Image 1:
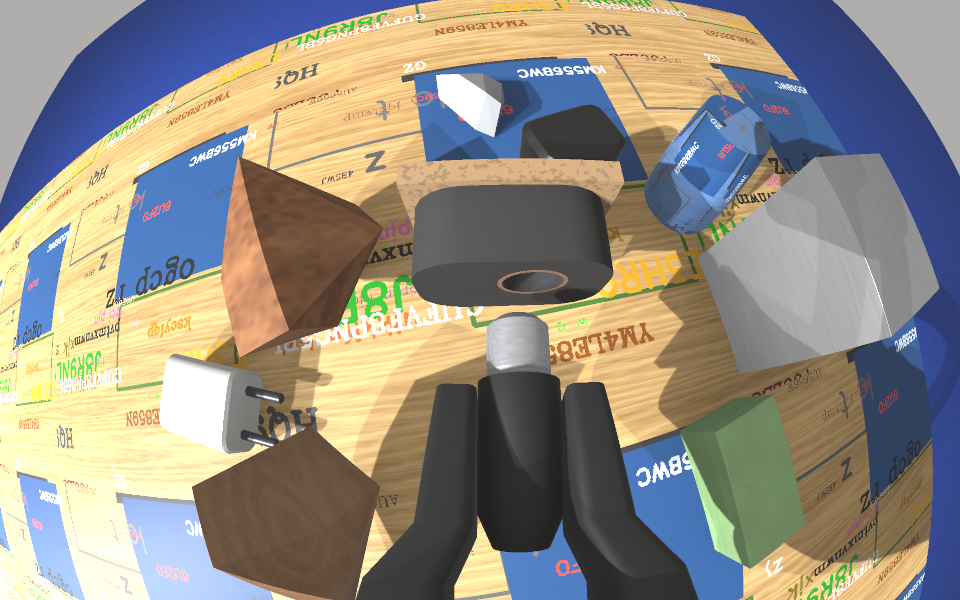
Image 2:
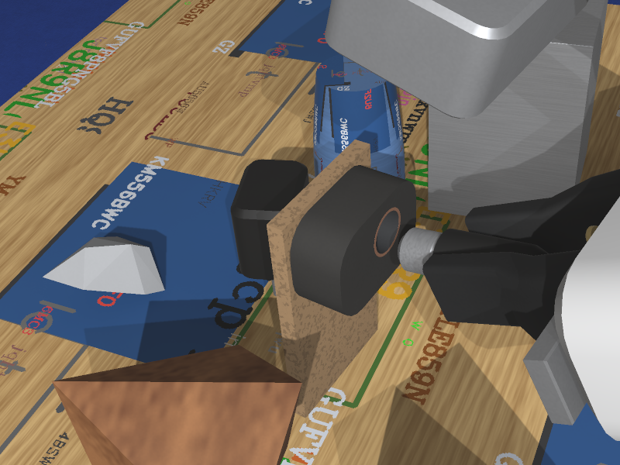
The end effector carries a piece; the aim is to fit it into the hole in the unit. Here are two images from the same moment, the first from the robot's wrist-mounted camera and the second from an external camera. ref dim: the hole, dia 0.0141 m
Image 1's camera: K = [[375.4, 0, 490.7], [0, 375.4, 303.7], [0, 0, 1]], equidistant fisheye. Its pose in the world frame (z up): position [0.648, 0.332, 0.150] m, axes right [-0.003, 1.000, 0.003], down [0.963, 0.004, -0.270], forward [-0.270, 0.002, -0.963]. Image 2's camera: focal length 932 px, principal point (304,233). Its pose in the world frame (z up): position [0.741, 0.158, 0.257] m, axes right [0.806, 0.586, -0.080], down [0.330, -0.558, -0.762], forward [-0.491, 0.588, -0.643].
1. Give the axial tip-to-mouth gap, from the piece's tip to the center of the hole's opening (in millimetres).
9

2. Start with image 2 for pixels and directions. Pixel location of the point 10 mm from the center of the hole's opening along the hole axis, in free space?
(416,242)

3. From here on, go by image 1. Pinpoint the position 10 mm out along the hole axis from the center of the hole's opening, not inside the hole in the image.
(535,325)

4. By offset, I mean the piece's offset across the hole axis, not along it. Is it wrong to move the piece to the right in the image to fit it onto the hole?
No

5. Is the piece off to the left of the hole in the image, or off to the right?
It's off to the left.

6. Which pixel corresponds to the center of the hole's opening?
(532,282)

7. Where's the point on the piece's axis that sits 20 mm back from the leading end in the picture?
(519,411)

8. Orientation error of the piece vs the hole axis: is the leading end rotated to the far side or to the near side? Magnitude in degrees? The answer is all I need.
11° to the far side

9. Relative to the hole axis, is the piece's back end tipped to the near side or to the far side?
near side

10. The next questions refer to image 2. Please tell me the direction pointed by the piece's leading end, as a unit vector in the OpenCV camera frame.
[-0.78, -0.17, 0.61]

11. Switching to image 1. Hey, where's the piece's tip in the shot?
(517,321)

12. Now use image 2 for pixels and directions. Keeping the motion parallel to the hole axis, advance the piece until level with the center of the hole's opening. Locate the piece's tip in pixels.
(380,238)

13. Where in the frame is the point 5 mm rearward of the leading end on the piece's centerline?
(420,251)

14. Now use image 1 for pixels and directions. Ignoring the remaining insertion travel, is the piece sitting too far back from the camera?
No.

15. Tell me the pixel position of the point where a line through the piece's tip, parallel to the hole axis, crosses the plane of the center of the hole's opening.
(515,282)

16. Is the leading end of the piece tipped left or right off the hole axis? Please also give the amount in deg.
1° right

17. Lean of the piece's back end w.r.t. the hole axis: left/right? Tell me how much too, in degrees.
1° left

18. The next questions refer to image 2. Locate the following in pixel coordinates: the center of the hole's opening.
(387,232)

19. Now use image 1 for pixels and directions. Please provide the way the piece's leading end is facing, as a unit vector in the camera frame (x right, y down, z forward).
[0.00, -0.89, 0.45]

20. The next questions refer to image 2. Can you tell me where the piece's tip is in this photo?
(406,248)

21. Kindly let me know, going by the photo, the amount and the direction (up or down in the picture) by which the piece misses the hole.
Down, 3 mm

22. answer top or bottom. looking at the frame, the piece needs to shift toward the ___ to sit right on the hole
top
